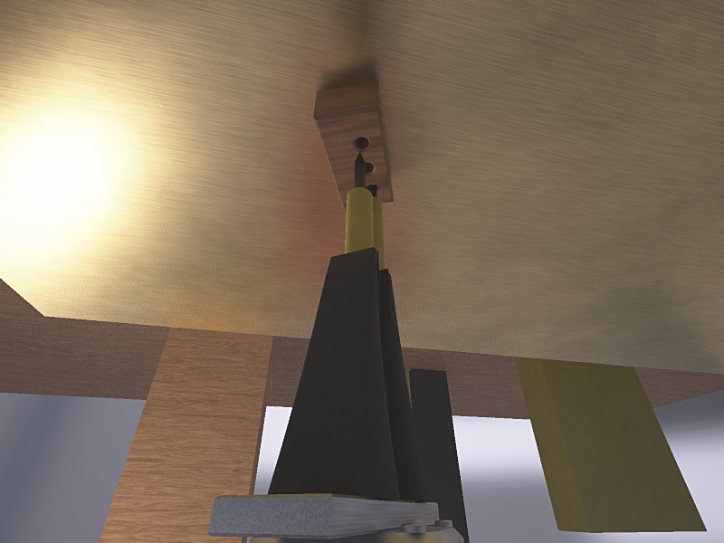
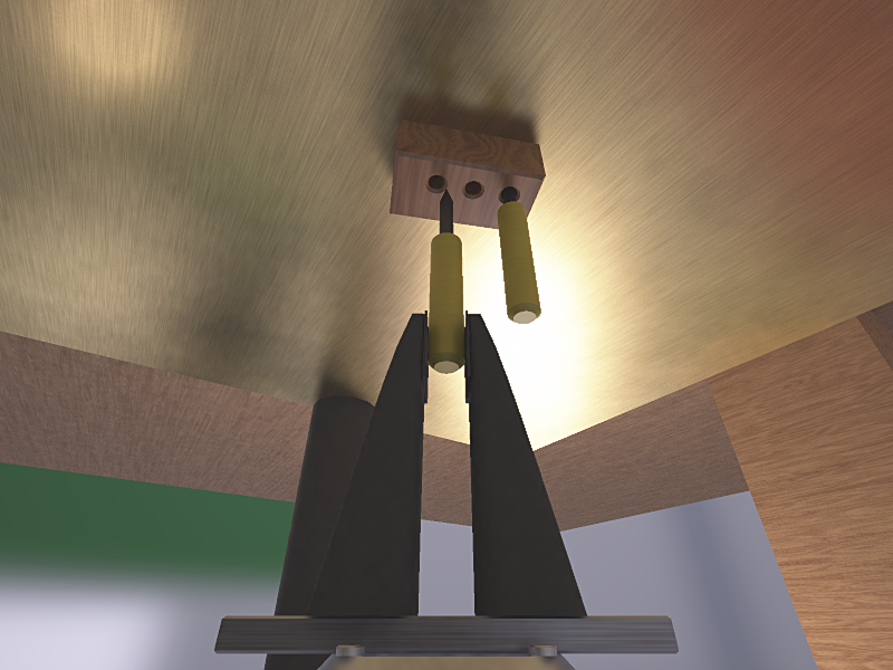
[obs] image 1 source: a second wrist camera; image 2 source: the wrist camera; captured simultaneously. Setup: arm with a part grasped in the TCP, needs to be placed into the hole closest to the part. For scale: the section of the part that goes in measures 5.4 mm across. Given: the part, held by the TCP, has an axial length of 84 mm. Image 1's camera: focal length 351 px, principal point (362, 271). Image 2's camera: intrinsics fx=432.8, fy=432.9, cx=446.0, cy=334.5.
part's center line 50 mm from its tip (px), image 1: (359, 227)

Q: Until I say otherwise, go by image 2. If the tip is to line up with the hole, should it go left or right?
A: left

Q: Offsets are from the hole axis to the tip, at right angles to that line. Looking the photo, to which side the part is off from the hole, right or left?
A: Right
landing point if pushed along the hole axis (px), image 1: (359, 152)

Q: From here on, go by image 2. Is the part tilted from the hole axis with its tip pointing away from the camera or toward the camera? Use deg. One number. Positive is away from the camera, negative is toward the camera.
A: 0.0
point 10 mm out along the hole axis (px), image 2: (436, 200)
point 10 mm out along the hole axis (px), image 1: (362, 157)
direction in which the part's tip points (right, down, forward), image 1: [0.00, -0.83, 0.56]
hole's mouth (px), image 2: (436, 184)
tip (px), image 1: (359, 152)
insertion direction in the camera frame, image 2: [0.00, -0.83, 0.56]
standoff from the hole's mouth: 0 mm
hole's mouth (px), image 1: (362, 144)

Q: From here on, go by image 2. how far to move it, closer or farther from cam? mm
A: closer, 3 mm

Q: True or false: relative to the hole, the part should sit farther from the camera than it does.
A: False
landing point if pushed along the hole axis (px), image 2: (446, 189)
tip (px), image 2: (446, 190)
